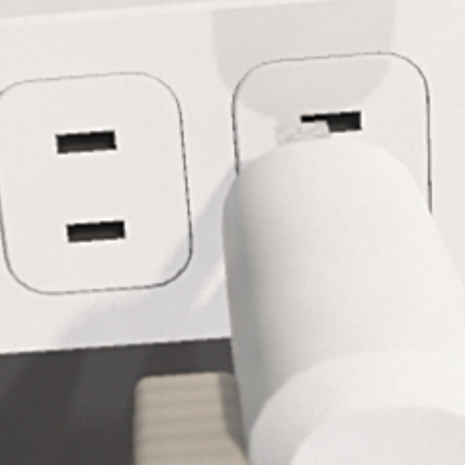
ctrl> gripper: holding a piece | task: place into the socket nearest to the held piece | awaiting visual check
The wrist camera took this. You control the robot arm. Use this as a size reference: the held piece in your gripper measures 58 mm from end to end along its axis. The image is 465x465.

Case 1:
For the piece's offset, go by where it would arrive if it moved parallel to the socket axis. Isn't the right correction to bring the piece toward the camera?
No
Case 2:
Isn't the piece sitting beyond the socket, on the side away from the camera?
No
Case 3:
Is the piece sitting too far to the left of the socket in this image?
Yes
